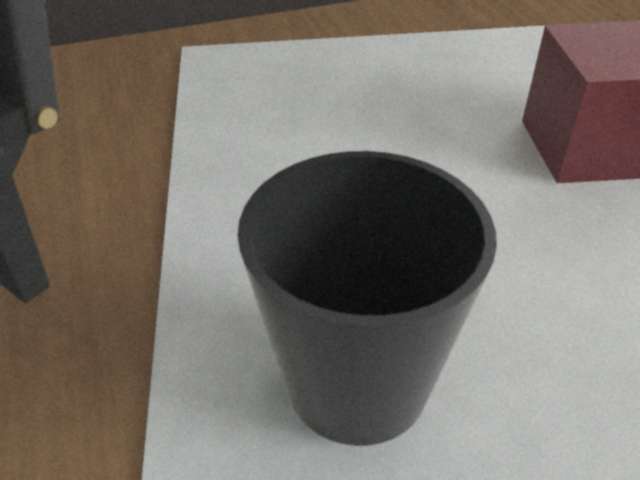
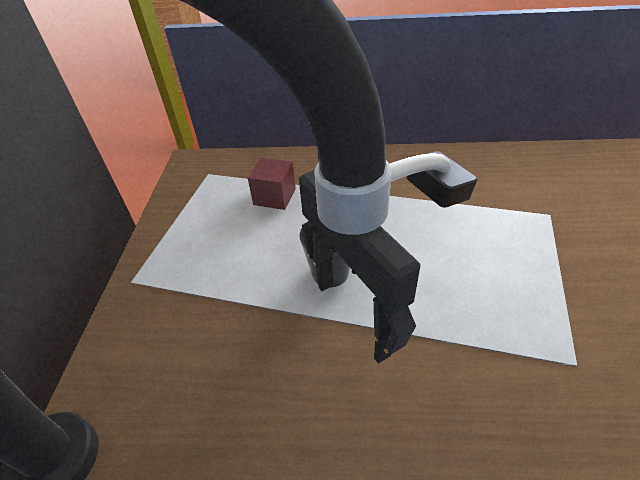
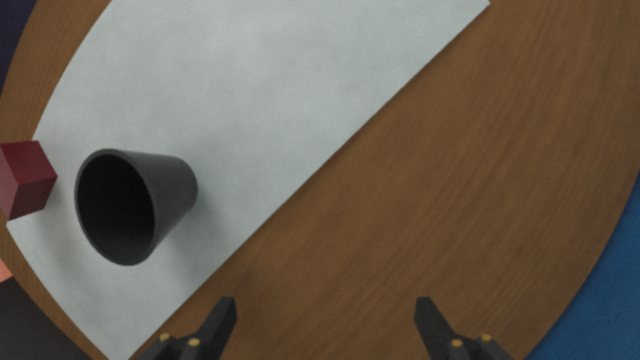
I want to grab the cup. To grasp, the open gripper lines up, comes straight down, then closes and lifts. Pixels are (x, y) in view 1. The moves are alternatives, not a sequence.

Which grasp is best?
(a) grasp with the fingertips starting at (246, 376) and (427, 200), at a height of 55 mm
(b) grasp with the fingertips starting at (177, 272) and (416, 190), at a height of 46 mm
(a)

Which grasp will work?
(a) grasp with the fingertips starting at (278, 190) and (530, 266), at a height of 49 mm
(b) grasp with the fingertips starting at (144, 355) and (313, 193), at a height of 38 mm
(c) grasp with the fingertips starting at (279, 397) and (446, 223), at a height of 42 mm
(c)

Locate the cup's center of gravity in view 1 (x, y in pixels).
(361, 318)

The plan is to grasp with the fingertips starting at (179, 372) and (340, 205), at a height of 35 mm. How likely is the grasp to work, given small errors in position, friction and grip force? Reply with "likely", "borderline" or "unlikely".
unlikely

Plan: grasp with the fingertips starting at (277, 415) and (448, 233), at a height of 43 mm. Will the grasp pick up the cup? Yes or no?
Yes

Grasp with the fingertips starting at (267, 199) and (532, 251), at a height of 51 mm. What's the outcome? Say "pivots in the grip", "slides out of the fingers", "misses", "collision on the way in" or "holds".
slides out of the fingers

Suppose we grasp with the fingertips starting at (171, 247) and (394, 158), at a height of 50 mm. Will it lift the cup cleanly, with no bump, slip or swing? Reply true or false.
false
